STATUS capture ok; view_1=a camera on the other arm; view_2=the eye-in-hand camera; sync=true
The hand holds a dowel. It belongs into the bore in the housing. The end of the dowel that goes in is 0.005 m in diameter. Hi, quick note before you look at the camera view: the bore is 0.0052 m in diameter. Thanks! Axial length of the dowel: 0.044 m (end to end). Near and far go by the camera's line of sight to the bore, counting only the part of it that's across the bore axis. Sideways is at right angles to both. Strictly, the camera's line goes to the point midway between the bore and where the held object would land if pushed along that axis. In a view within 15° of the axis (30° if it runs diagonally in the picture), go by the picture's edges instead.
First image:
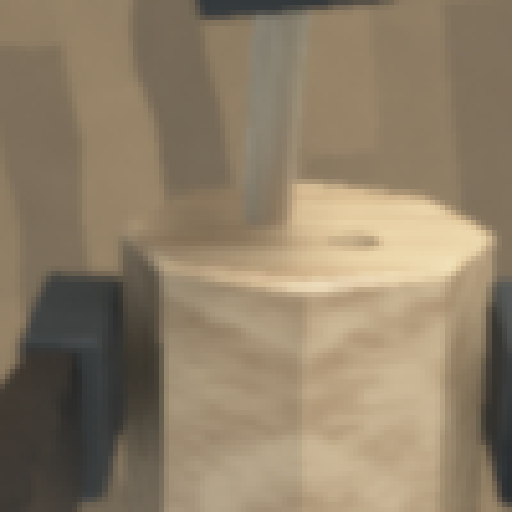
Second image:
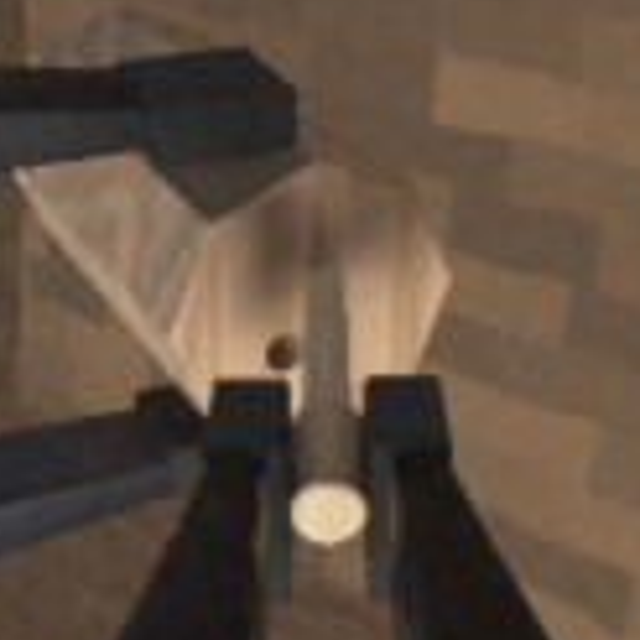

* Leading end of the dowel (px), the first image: (267, 216)
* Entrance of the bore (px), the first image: (354, 240)
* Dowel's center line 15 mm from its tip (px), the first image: (275, 96)
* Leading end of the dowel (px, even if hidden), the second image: (324, 283)
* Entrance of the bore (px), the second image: (284, 353)
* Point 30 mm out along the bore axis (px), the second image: (407, 478)
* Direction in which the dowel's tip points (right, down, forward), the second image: [-0.03, -0.53, 0.85]
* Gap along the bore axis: 1 mm
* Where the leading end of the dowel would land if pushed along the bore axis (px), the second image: (321, 280)
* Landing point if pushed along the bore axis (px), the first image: (267, 225)
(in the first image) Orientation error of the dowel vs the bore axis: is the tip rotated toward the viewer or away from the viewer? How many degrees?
Away, 26°
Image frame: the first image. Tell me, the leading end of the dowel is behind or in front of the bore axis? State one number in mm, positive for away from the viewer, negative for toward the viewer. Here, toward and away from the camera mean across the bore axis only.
5
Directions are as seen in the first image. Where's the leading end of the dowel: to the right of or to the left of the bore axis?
Left
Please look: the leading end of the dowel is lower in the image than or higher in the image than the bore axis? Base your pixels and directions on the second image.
Higher
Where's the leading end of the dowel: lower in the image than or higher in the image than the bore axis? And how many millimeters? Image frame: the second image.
Higher, 9 mm
